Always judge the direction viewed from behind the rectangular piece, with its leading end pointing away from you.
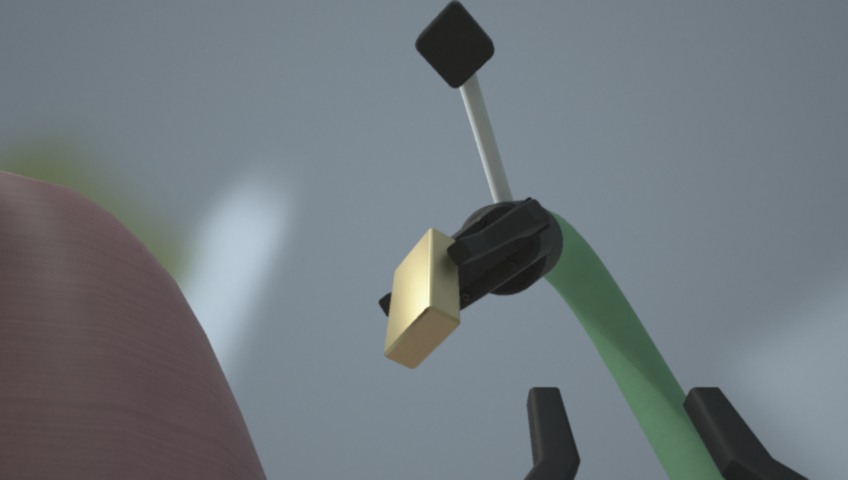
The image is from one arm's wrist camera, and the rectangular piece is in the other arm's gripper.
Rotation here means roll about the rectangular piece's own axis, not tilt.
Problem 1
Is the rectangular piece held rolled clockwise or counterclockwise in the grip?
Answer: Clockwise
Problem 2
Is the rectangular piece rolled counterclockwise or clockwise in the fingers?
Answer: Clockwise
